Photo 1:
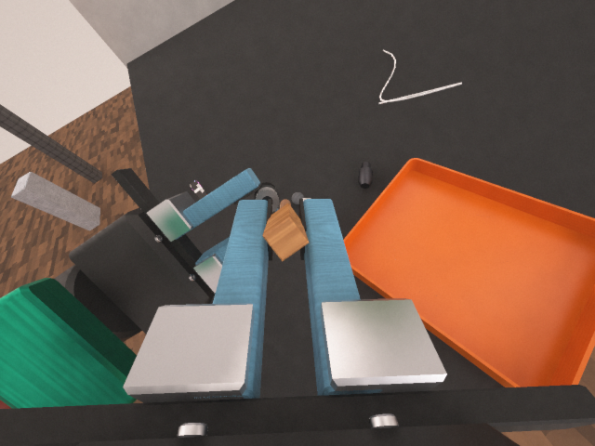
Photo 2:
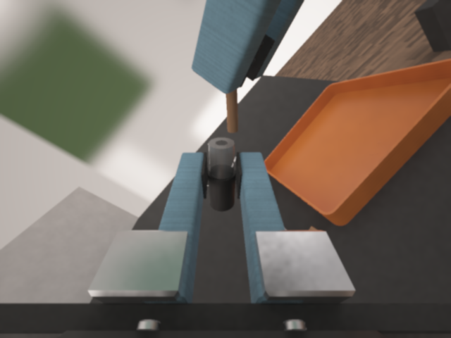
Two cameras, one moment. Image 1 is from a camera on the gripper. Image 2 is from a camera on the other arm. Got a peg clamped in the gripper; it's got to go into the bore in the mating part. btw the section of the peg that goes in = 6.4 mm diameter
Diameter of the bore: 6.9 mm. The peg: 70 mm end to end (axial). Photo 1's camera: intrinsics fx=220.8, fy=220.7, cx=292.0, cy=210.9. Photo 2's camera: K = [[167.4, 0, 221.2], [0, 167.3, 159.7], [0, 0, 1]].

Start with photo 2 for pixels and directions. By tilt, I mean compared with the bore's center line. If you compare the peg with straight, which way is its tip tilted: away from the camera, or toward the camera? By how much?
Away from the camera, 4 degrees
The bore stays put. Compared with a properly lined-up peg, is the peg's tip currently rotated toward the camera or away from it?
The tip is rotated 4° away from the camera.
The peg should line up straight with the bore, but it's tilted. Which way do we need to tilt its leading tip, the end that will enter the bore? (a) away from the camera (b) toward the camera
b
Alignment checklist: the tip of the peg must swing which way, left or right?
left
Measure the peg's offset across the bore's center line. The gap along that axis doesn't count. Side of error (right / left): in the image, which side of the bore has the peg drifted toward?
Right
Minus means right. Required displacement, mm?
6.5 mm
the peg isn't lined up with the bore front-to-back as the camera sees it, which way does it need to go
forward, toward the camera
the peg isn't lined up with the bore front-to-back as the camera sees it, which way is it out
back, away from the camera
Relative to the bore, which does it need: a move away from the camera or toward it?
toward
